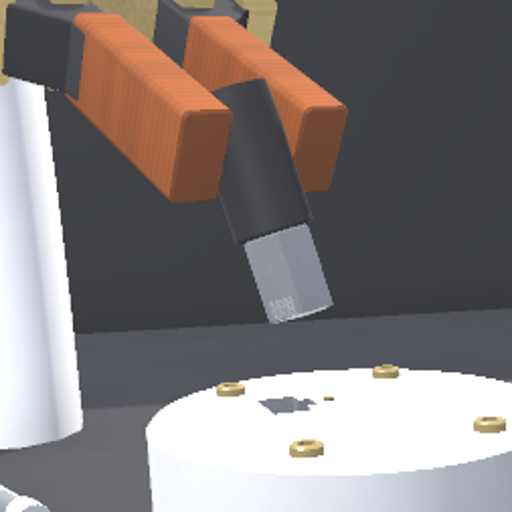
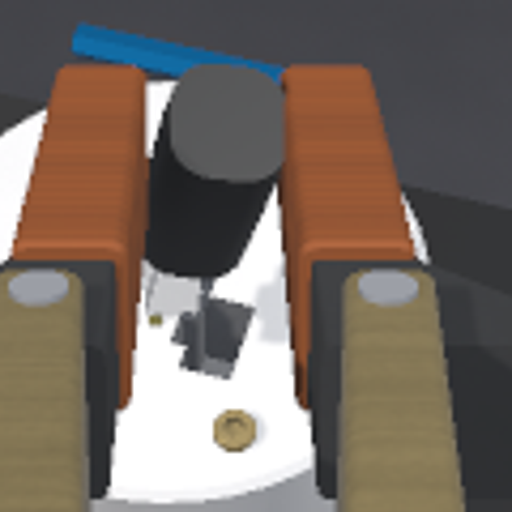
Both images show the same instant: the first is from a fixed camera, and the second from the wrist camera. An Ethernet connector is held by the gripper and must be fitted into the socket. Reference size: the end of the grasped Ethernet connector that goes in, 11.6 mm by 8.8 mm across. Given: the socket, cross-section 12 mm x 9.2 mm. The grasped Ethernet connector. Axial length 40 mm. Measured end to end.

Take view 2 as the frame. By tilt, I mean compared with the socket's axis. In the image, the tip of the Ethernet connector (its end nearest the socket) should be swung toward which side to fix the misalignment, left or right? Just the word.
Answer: right
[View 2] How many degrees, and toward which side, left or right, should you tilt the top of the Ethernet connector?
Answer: 9 degrees, left
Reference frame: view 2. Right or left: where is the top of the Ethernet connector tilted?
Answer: right
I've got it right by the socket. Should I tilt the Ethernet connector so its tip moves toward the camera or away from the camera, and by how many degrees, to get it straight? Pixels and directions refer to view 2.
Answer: Tip toward the camera, 14°
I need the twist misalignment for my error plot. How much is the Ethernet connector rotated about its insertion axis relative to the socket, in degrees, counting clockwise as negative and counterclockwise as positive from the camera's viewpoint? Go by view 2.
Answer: 17°
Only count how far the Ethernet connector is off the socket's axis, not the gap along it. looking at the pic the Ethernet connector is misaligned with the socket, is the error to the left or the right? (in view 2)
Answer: to the left
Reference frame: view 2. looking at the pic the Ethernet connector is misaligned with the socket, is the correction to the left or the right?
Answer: to the right
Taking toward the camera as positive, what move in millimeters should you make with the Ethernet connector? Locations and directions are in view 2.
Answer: -1.0 mm
